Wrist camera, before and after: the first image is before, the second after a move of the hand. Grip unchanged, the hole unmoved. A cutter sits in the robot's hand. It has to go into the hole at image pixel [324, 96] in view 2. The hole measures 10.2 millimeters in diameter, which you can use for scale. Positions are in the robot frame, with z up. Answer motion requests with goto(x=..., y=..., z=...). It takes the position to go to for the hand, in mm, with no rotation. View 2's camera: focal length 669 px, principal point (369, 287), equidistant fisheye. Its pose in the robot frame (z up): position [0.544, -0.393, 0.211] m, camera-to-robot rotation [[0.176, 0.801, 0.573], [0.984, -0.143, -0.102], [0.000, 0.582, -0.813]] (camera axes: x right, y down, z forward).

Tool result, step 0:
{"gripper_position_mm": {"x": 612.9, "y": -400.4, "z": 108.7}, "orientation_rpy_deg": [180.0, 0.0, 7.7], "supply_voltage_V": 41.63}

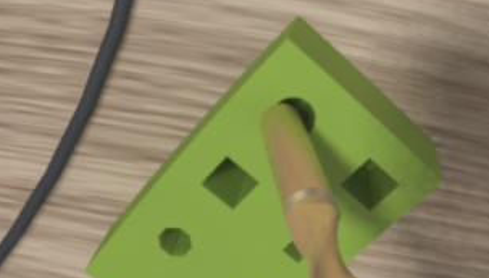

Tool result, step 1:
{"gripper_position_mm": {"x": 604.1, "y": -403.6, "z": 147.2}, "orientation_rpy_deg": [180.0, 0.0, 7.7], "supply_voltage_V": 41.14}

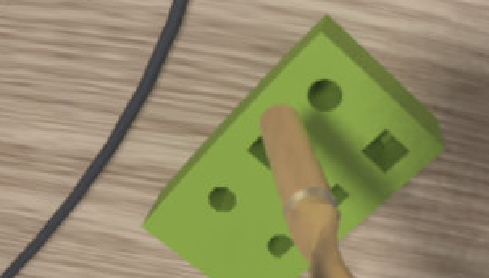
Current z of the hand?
147.2

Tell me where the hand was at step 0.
{"x": 612.9, "y": -400.4, "z": 108.7}
